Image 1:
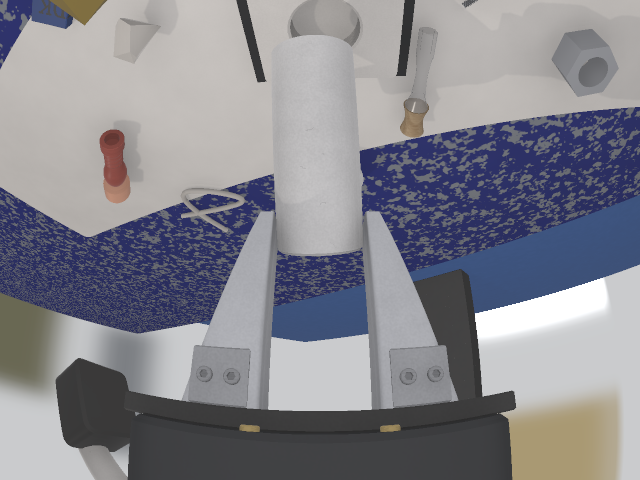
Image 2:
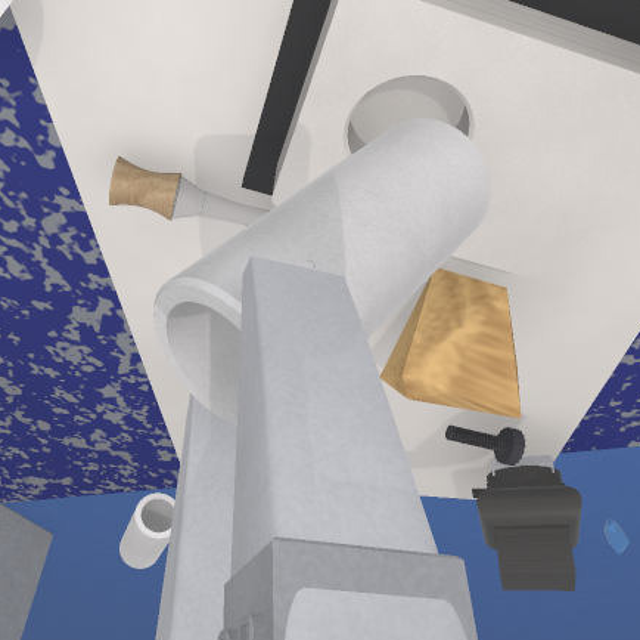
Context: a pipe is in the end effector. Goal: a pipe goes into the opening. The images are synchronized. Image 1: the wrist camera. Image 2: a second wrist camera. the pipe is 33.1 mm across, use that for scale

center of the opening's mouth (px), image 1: (325,29)
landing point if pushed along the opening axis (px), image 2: (422,121)
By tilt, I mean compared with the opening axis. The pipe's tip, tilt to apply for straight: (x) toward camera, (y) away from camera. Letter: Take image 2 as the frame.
x
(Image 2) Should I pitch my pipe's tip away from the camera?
No.
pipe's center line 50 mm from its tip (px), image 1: (317,172)
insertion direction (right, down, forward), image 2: [0.12, -0.81, 0.57]
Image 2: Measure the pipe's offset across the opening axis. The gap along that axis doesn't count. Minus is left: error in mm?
4.2 mm
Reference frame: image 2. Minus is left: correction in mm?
-4.2 mm
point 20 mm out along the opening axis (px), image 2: (408,182)
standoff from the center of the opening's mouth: 2.73 cm
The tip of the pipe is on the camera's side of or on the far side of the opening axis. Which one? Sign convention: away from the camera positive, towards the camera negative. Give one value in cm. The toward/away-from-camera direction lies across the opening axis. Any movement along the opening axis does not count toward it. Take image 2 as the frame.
-0.41
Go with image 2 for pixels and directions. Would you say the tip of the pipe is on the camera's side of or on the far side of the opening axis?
camera's side
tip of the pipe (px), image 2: (425,185)
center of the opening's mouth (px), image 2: (407,136)
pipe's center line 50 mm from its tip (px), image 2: (310,282)
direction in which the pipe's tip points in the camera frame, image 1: [-0.04, -0.99, -0.12]
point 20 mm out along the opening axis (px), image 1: (325,48)
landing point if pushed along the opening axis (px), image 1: (313,27)
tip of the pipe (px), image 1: (312,54)
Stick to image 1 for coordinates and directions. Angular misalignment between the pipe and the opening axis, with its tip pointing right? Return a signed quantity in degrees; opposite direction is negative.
-2.6
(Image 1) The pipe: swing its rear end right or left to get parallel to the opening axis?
left
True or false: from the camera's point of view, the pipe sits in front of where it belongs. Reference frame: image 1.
True
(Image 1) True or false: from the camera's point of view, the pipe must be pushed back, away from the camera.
True
